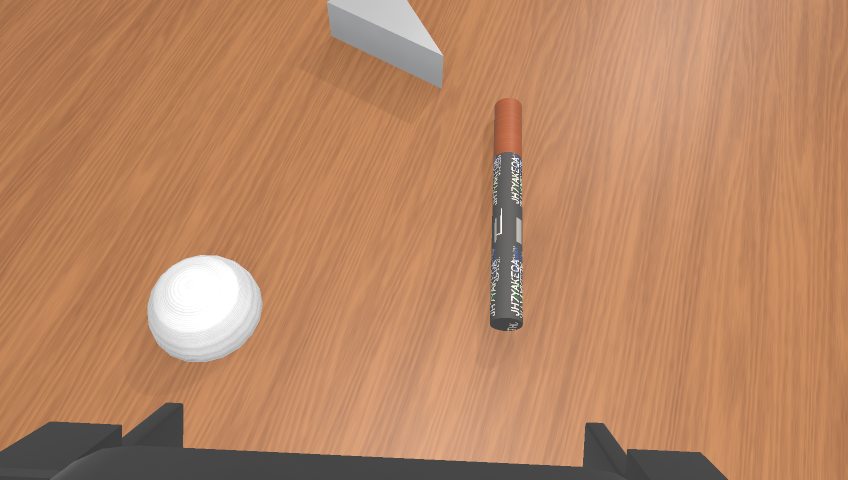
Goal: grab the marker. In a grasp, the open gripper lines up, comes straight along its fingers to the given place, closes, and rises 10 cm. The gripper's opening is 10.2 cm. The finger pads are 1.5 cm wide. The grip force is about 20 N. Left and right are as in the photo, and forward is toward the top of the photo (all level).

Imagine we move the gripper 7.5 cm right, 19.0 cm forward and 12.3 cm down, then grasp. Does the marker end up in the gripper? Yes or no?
Yes

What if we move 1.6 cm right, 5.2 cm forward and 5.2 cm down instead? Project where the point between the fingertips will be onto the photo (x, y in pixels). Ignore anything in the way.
(436, 331)

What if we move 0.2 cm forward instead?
(383, 432)

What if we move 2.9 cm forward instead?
(386, 335)
